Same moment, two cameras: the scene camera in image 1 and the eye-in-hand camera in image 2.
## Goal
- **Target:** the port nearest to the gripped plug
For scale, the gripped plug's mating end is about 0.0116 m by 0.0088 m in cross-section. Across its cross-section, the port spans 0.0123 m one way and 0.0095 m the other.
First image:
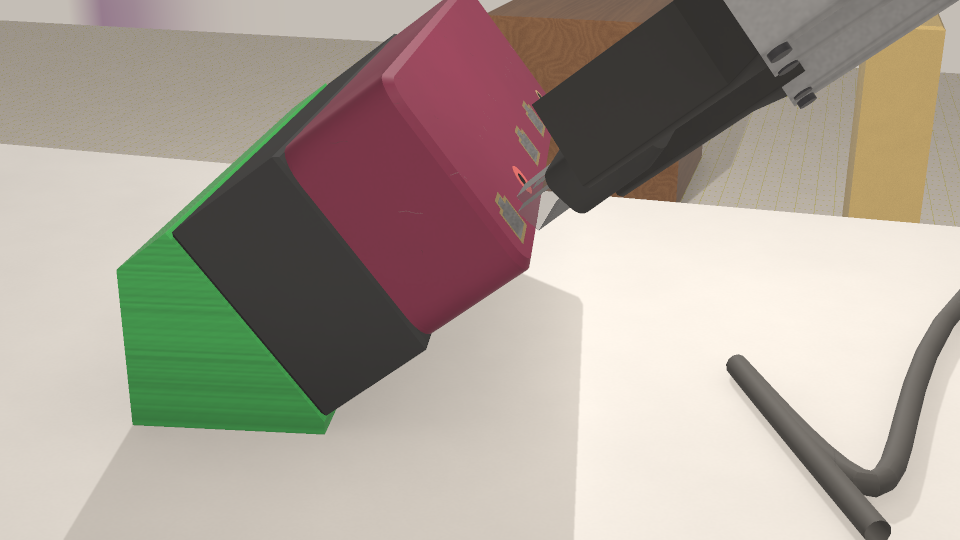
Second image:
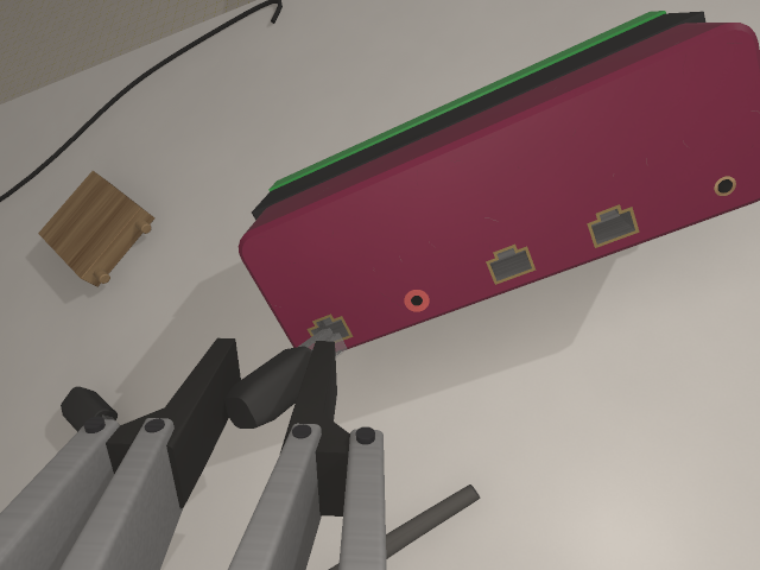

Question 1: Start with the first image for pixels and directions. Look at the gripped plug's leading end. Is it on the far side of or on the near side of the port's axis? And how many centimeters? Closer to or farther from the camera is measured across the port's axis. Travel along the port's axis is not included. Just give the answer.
0.2 cm to the far side

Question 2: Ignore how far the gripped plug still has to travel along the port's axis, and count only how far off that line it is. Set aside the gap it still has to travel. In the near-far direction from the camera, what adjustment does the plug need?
Move it nearer the camera.

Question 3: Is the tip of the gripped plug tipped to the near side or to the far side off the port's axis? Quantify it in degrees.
33 deg to the far side
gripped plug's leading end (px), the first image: (537, 206)
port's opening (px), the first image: (513, 219)
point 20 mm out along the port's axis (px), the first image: (583, 171)
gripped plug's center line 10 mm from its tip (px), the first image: (561, 187)
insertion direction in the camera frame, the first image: [-0.80, 0.54, 0.28]
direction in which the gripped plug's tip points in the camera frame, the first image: [-0.53, 0.39, 0.75]
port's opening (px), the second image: (330, 332)
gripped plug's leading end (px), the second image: (333, 342)
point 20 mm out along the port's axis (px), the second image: (321, 363)
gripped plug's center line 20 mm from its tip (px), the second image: (293, 372)
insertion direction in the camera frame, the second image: [0.07, -0.42, 0.91]
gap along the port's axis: 0.6 cm
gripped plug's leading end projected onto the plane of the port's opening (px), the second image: (335, 333)
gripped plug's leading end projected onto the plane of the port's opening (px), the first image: (516, 220)
